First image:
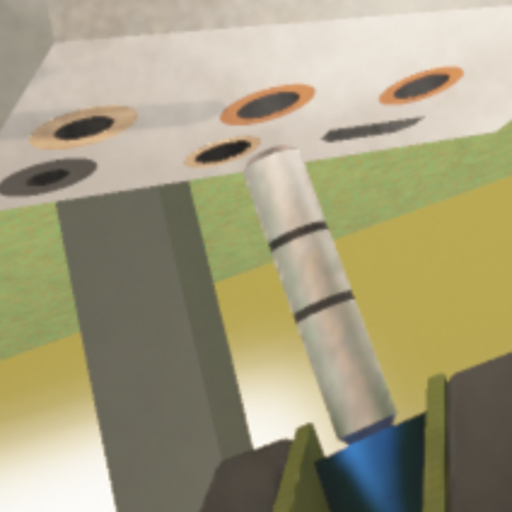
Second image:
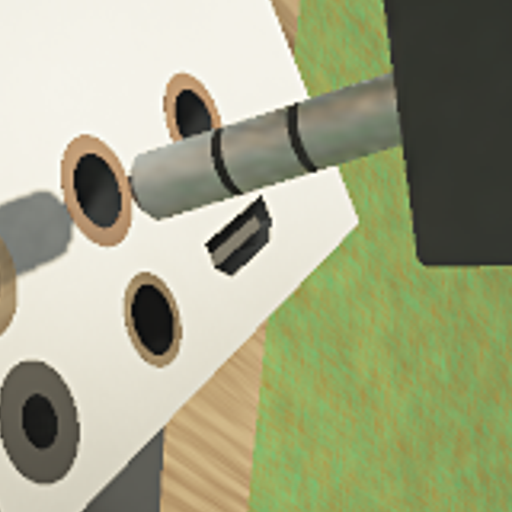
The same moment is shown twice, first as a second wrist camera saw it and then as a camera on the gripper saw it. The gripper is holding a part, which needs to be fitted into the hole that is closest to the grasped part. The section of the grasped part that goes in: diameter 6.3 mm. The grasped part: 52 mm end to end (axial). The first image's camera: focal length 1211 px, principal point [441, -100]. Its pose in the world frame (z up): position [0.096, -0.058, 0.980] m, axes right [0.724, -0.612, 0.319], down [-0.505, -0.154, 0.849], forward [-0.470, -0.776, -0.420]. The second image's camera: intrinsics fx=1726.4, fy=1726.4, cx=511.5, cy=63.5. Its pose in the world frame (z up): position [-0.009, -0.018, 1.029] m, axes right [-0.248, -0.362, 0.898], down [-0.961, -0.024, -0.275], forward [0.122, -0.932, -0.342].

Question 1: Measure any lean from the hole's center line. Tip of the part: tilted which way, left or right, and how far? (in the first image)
4° to the left
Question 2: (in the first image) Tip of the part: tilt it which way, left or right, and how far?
4° to the right
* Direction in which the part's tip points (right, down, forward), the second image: [-0.92, 0.29, 0.26]
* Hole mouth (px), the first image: [268, 105]
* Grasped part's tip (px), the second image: [141, 189]
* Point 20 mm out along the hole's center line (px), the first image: [319, 285]
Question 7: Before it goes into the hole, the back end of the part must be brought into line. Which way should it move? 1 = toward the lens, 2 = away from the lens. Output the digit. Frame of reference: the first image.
1
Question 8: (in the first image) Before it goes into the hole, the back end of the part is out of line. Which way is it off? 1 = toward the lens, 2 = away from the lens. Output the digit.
2
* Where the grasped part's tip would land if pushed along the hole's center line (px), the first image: [256, 109]
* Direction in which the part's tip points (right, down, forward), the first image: [-0.39, -0.85, 0.36]
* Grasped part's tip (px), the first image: [268, 153]
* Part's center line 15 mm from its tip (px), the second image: [288, 142]
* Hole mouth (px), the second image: [97, 190]
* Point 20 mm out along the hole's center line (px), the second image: [282, 133]
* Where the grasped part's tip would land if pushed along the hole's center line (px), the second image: [95, 203]
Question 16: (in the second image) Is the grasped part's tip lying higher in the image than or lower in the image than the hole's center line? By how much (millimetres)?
1 mm lower
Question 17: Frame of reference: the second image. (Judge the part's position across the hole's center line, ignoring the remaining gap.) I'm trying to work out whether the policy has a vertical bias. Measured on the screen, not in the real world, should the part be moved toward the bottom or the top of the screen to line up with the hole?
Top
